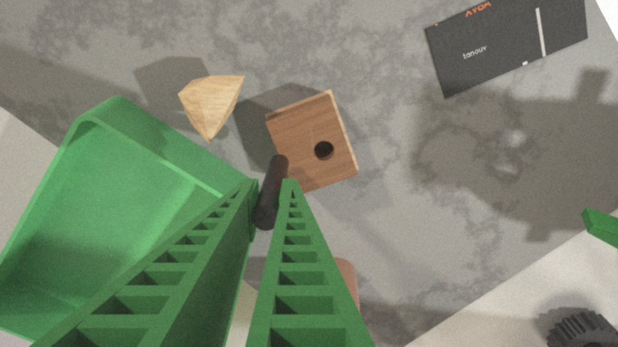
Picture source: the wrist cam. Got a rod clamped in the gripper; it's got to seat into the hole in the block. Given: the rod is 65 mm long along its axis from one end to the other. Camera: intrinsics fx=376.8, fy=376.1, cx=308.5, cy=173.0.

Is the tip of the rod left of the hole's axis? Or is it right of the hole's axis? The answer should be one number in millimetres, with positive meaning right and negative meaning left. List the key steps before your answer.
Tip at [279, 163], hole at [324, 151]
Gap along the axis ≈ 9.3 mm
Pushed straight in, it lands at [280, 158]
Its miss has a component of 42.7 px left
Scale that way ≈ 1.9 px/mm
Offset = 42.7 / 1.9 = 22.5 mm
Final answer: -22.5
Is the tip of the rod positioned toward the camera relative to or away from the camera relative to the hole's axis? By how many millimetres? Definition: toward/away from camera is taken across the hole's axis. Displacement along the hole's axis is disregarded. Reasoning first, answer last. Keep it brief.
Tip at [279, 163], hole at [324, 151]
Gap along the axis ≈ 9.3 mm
Pushed straight in, it lands at [280, 158]
Its miss has a component of 9.8 px away from the camera
Scale that way ≈ 1.83 px/mm
Offset = 9.8 / 1.83 = 5.4 mm
Final answer: Away, 5.4 mm
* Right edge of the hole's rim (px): [334, 151]
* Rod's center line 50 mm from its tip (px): [269, 201]
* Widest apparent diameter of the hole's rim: 20 px
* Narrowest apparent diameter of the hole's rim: 19 px
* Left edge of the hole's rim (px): [313, 150]
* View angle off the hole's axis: 15 degrees
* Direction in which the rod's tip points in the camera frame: [0.00, -0.31, 0.95]
